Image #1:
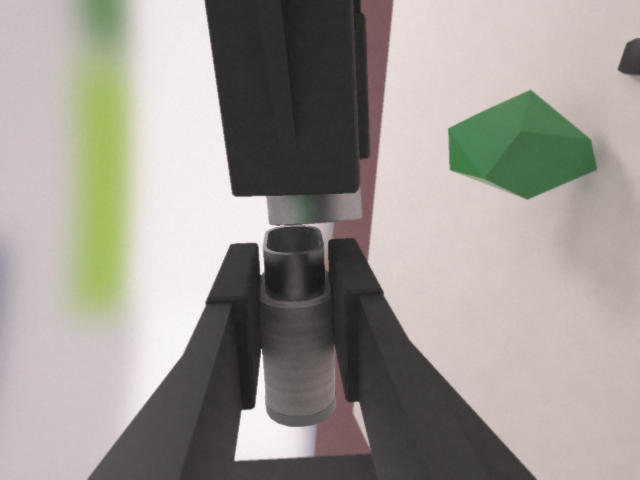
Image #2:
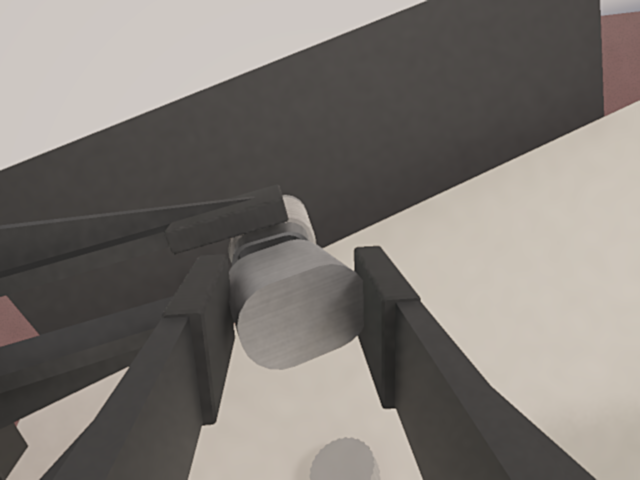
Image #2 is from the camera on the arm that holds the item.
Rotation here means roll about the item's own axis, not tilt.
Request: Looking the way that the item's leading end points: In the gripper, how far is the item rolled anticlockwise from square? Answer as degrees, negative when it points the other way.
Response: 13

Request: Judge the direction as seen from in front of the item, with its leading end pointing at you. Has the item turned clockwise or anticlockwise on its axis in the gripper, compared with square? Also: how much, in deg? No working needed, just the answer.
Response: clockwise, 13 degrees

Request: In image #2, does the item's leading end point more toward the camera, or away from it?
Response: away

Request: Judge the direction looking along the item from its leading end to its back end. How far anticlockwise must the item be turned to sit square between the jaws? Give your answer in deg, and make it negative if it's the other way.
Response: 13

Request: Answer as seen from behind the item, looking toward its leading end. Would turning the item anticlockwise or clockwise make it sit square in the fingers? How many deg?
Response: clockwise, 13 degrees
